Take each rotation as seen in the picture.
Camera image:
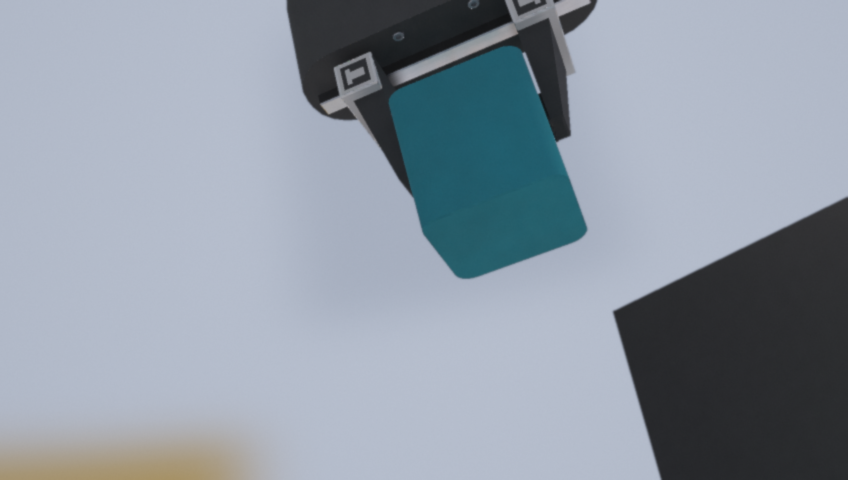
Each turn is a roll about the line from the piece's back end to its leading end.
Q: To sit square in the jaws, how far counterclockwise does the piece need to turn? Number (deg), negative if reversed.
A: 1
